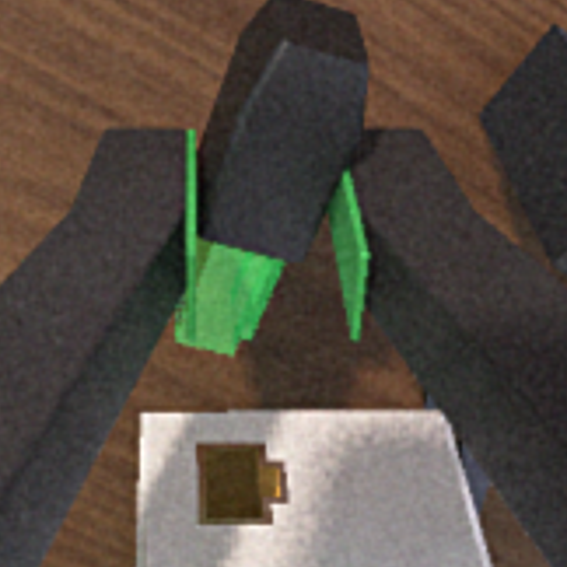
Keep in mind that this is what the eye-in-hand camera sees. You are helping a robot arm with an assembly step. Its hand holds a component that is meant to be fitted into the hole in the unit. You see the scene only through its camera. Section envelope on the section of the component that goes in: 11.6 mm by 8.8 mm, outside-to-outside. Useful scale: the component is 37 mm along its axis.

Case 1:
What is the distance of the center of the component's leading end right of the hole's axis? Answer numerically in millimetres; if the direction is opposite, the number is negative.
-4
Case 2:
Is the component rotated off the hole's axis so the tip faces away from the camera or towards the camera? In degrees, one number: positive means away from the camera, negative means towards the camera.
1
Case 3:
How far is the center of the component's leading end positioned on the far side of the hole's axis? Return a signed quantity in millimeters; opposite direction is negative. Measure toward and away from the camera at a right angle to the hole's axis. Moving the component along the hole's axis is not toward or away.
1
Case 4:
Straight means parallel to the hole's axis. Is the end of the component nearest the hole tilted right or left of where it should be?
left
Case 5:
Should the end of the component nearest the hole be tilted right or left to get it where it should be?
right
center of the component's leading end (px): (202, 316)
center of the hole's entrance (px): (233, 482)
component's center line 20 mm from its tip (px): (261, 172)
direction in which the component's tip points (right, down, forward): [-0.30, 0.80, 0.53]
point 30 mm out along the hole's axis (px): (238, 285)
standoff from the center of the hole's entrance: 25 mm
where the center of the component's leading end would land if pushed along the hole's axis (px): (201, 478)
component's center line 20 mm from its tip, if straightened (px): (203, 162)
